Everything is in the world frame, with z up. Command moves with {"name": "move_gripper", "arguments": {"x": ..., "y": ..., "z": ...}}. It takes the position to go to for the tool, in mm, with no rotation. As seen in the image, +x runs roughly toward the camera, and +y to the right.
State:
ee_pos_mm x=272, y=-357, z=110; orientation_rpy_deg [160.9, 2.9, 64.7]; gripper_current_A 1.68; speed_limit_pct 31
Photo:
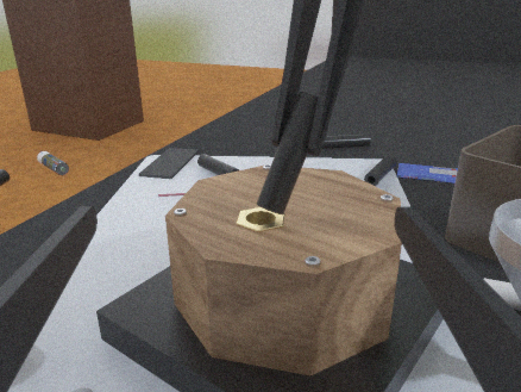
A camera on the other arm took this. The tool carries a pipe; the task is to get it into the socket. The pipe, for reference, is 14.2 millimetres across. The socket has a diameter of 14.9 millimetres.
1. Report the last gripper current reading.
1.68 A
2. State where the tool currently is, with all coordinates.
x=272, y=-357, z=110
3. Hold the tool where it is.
{"name": "move_gripper", "arguments": {"x": 272, "y": -357, "z": 110}}
